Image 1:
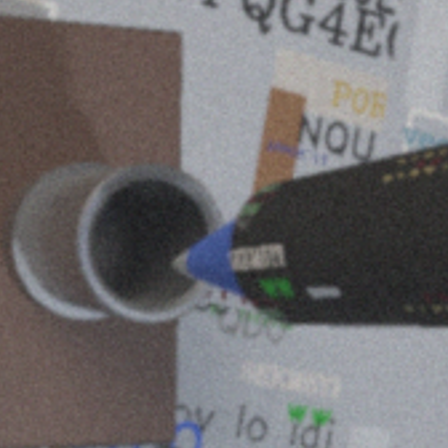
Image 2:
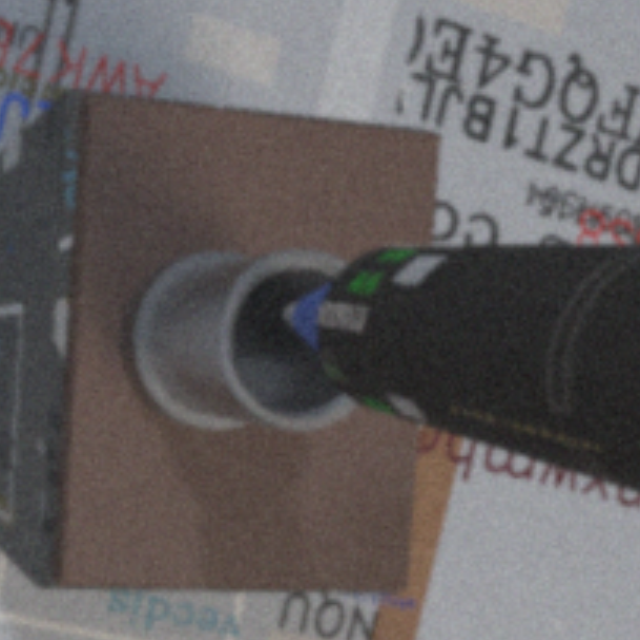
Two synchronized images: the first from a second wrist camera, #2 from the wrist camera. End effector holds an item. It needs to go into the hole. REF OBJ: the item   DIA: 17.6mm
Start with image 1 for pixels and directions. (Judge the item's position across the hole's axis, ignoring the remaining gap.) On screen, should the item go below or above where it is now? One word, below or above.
above
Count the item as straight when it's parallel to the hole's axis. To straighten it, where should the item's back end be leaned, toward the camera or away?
It should be leaned toward the camera.
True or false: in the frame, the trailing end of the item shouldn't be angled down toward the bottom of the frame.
False
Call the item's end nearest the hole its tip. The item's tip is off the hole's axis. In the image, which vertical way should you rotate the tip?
Up
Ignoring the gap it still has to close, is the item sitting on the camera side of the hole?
No
